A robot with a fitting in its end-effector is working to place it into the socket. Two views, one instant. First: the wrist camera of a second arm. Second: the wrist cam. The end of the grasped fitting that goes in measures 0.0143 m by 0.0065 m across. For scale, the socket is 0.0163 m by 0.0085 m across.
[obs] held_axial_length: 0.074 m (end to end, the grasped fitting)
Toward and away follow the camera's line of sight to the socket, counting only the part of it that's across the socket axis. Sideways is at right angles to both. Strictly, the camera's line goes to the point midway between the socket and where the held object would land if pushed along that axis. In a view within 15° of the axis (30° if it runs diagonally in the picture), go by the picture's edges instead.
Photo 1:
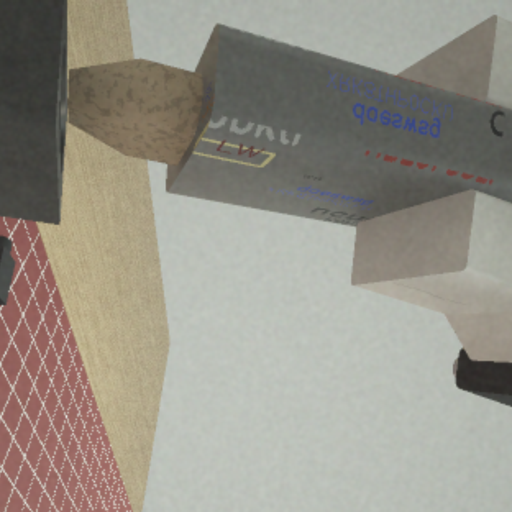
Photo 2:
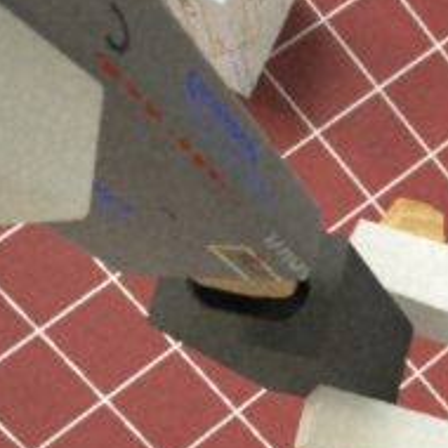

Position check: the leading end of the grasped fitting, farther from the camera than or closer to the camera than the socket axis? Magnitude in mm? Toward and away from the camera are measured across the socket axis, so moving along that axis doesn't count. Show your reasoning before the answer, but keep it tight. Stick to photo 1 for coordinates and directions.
Photo 1: tip at x=68, y=97, socket at x=62, y=114
Photo 2: tip at x=268, y=284, socket at x=247, y=281
Let g be the gap along the axis, d the offset away from photo 1's camera, and s the offset downward in photo 1
s ≈ -1.8 mm
In photo 1 it looks 0.5 mm out along the axis: 1.0 g + 0.04 d = 0.5
In photo 2 it looks -1.5 mm across the axis (down is positive): 0.86 d - 0.5 s = -1.5
Solving: g = 0.6 mm, d = -2.8 mm
Answer: 2.8 mm closer

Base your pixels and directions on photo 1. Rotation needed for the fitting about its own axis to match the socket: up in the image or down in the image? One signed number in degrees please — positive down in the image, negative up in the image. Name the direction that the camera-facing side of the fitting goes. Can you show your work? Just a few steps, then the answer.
Across its tip, its midline runs from x=67, y=113 to x=69, y=81
Matched to the socket, that would run from x=67, y=111 to x=69, y=82
So it's rolled about 8° down in the image
Answer: -8

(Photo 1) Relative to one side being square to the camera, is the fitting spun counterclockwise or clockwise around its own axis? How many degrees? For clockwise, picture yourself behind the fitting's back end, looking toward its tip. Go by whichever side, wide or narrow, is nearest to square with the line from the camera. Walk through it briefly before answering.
Across its tip, its midline runs from x=67, y=113 to x=69, y=81
Square to the camera, that would run from x=67, y=114 to x=69, y=79
So it's rolled about 24° clockwise
Answer: 24° clockwise

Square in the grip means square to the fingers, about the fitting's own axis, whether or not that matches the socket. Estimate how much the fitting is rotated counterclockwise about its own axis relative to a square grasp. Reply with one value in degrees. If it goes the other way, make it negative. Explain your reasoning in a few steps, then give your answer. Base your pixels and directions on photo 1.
Across its tip, its midline runs from x=67, y=113 to x=69, y=81
Square in the fingers, that would run from x=67, y=113 to x=69, y=81
So it's rolled about 0°
Answer: 0
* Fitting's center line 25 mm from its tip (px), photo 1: x=279, y=144
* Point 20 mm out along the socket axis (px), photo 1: x=227, y=150
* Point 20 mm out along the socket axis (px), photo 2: x=152, y=202
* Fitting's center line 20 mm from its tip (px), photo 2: x=178, y=204
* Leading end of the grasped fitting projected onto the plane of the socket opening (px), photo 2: x=271, y=285
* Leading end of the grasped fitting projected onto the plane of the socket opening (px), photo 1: x=62, y=95
